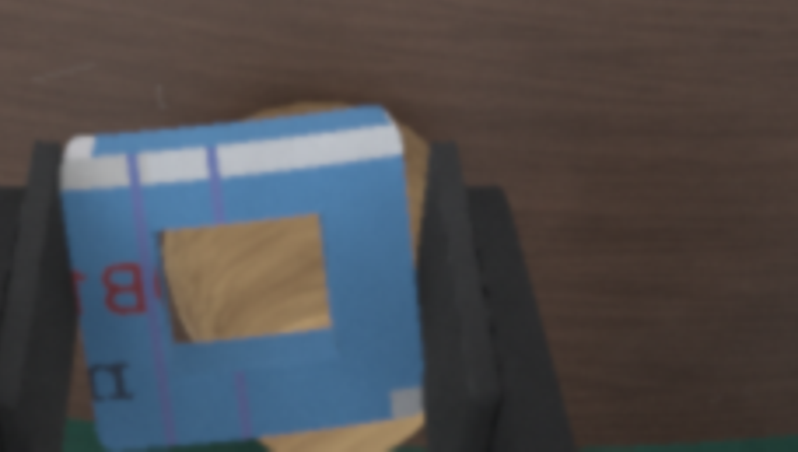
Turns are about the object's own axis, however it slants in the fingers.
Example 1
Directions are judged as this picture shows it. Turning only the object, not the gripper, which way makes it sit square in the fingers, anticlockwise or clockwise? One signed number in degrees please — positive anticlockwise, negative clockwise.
-6

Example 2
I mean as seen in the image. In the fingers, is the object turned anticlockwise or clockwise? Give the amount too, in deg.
6 deg anticlockwise

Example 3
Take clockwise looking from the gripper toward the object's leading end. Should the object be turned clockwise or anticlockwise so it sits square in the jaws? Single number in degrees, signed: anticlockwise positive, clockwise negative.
-6
